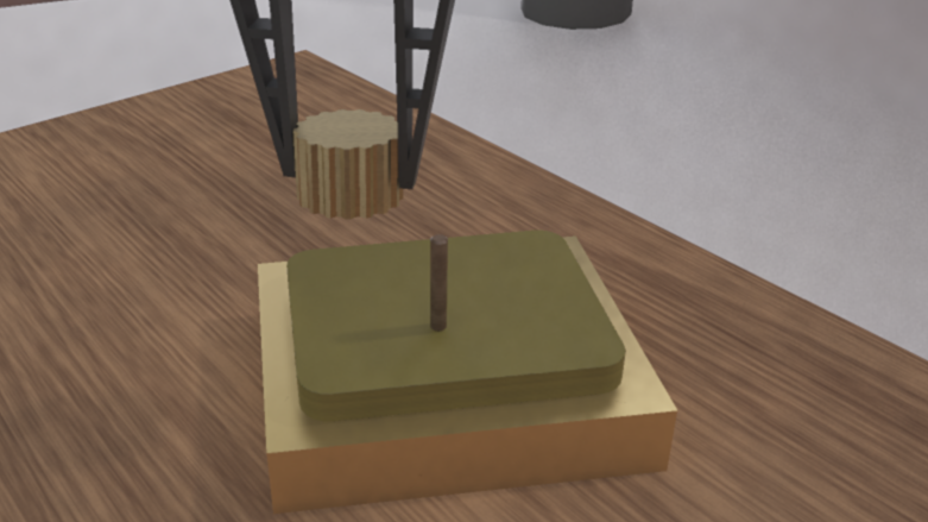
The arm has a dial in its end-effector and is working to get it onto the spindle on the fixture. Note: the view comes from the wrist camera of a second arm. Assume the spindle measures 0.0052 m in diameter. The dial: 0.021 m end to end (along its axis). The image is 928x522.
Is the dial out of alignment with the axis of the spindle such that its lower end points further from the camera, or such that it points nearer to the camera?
Nearer

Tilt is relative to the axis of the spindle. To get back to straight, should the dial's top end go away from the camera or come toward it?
Toward

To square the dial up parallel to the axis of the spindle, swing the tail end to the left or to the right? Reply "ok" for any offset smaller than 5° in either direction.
ok

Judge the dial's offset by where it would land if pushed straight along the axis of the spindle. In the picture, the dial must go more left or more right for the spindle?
More right

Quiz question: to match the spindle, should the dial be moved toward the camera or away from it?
Toward it

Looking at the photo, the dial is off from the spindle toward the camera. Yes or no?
No
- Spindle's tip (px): [439, 238]
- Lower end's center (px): [350, 196]
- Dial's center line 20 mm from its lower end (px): [349, 131]
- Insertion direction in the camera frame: [0.03, 0.85, 0.53]
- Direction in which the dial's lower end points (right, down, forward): [0.01, 0.88, 0.47]
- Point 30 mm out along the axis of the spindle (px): [440, 144]
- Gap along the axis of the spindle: 10.8 mm
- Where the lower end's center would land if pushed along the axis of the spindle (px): [351, 228]
